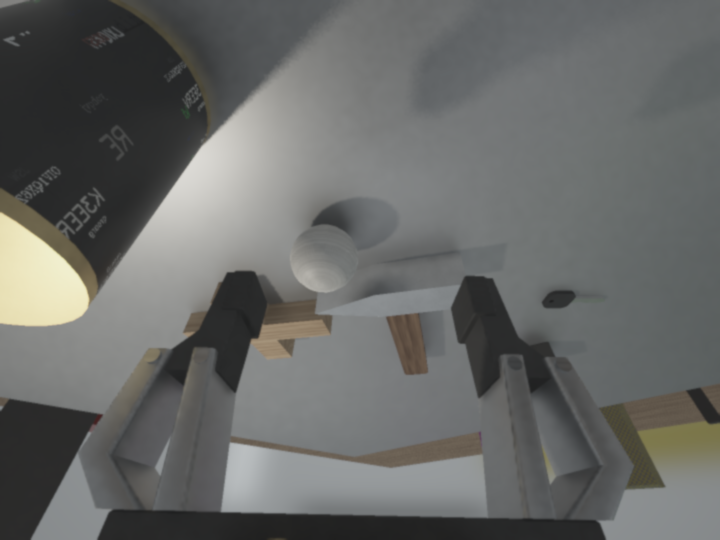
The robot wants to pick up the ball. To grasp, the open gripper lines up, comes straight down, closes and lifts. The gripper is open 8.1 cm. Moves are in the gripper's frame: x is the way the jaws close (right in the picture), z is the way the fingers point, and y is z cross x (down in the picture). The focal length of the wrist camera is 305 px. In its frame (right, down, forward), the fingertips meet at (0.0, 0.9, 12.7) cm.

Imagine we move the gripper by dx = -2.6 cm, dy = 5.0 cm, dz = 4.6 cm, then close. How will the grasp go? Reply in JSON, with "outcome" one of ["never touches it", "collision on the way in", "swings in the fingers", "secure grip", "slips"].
{"outcome": "slips"}

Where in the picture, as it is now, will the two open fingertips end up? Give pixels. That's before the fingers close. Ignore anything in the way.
(256, 276) and (382, 279)

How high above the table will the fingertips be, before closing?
4.1 cm
